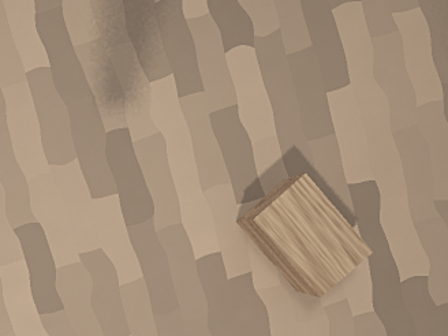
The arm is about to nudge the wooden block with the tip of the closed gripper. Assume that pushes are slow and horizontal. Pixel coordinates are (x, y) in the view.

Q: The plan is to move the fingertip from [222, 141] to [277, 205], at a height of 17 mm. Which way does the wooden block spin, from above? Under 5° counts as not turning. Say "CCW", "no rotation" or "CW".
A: no rotation
